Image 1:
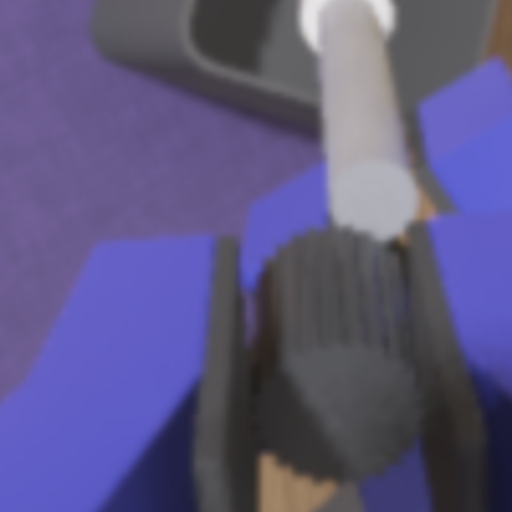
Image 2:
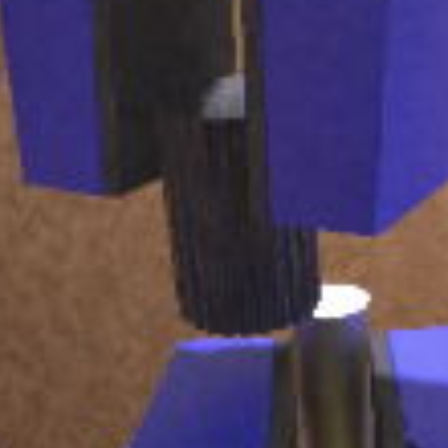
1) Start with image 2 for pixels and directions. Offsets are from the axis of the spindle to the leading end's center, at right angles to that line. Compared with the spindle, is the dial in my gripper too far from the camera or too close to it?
It's too close to the camera.

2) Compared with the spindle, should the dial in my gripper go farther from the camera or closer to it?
It should go farther from the camera.

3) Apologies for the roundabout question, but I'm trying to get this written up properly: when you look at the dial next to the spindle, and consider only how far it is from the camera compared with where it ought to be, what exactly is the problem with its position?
It's too close to the camera

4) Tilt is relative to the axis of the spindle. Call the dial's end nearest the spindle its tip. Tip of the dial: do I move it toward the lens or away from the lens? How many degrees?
Toward the lens, 2°

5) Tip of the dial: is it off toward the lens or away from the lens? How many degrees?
Away from the lens, 2°

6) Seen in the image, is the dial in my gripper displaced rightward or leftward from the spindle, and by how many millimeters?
Leftward, 7.8 mm
